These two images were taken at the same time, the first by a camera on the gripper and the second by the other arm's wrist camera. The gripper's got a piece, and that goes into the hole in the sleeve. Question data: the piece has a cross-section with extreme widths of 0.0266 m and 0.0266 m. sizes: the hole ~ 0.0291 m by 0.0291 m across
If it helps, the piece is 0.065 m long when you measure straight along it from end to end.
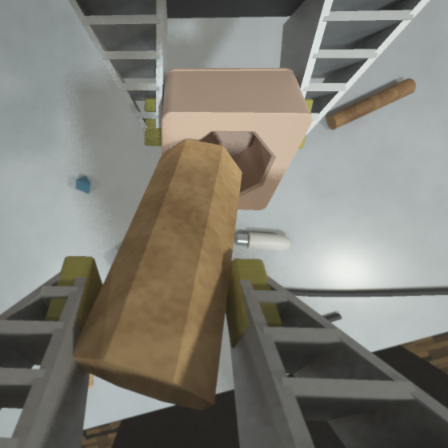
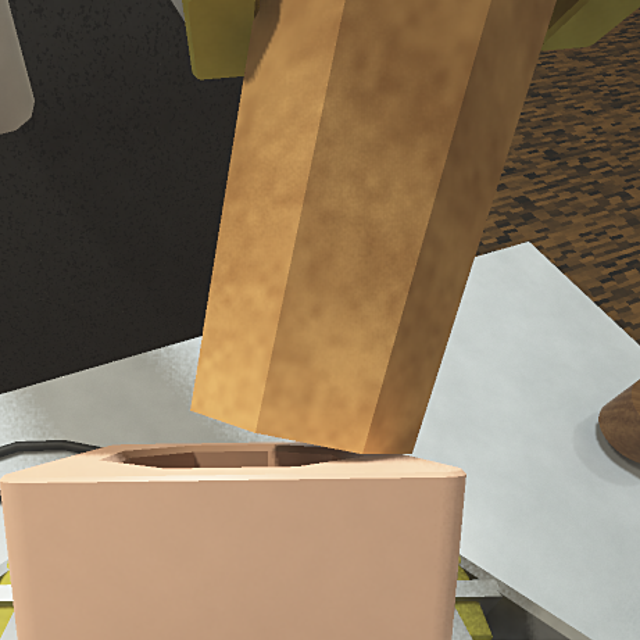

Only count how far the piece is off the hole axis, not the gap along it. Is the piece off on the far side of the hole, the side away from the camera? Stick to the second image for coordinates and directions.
Yes
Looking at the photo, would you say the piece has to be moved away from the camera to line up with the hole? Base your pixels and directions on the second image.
No
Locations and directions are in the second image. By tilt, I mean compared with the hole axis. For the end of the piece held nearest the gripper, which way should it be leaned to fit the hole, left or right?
left
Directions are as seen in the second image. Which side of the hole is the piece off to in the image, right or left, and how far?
Right, 9 mm
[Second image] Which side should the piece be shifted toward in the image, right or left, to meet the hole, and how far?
Left, 9 mm
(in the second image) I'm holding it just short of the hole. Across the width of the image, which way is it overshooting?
To the right.
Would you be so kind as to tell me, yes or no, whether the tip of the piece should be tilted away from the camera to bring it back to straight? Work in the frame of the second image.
No
